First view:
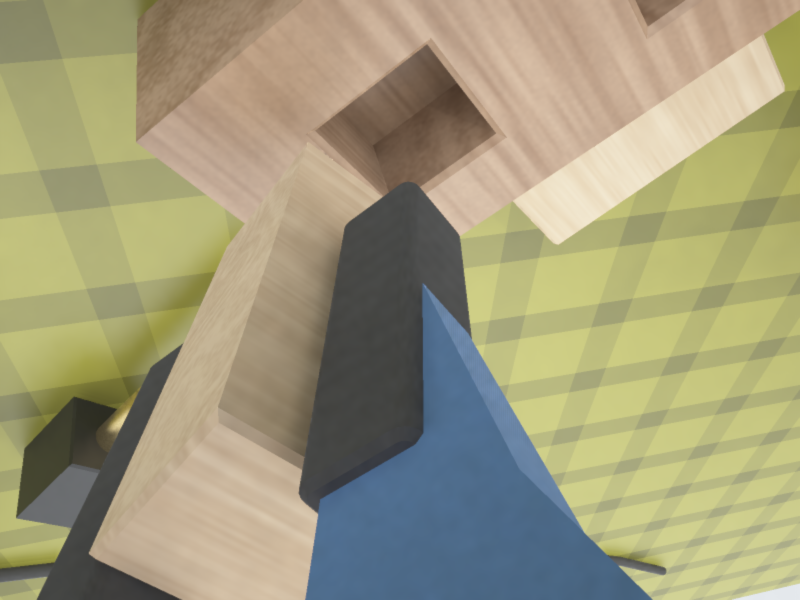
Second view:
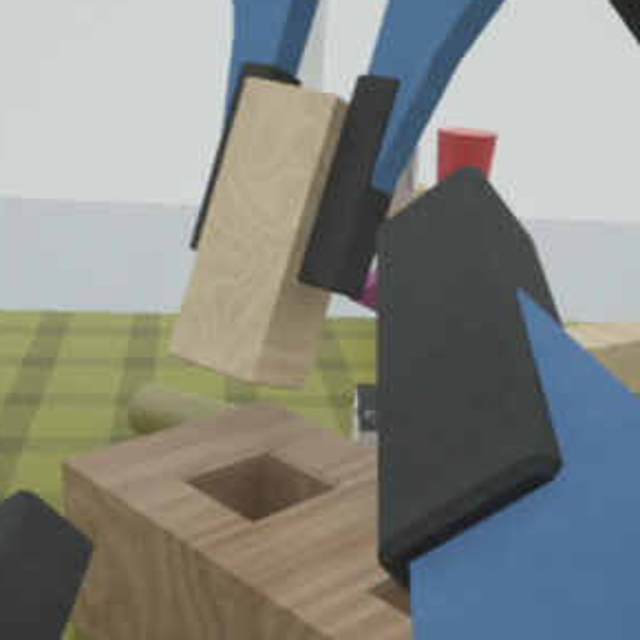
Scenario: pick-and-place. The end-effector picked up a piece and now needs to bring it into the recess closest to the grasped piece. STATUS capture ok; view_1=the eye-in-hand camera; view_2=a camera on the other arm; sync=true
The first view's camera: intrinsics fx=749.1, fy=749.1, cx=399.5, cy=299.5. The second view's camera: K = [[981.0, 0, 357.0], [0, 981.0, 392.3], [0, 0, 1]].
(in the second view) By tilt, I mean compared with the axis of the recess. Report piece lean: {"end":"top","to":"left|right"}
{"end":"top","to":"right"}

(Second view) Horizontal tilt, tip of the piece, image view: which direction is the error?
Left

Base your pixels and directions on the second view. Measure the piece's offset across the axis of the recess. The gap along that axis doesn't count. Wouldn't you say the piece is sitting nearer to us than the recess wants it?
No

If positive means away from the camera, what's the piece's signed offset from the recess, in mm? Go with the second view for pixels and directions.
+12.5 mm

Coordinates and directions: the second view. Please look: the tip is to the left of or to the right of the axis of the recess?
left

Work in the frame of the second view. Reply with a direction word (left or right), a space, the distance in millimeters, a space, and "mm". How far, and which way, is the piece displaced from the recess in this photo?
left 4.1 mm

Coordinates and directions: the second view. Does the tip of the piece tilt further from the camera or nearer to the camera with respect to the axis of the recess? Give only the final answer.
nearer

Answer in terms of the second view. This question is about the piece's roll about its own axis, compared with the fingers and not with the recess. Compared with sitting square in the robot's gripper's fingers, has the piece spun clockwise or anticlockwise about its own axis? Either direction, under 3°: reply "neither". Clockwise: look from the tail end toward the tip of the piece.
anticlockwise

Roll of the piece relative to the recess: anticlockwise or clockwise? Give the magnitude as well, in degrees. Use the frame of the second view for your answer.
14° anticlockwise
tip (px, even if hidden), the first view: (325, 235)
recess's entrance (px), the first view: (410, 136)
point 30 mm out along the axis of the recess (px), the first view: (481, 312)
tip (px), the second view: (236, 373)
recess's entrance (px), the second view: (260, 480)
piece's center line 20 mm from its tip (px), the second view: (272, 252)
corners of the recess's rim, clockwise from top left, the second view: (181, 476), (265, 447), (337, 484), (253, 518)
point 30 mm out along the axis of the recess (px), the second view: (267, 290)
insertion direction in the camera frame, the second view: [-0.07, 0.93, 0.37]
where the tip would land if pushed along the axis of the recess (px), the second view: (234, 444)
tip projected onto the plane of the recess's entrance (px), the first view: (309, 169)

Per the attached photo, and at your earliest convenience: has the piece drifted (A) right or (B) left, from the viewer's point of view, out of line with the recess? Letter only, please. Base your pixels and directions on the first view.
B

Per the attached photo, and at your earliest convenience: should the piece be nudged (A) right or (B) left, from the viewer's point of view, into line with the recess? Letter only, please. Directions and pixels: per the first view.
A
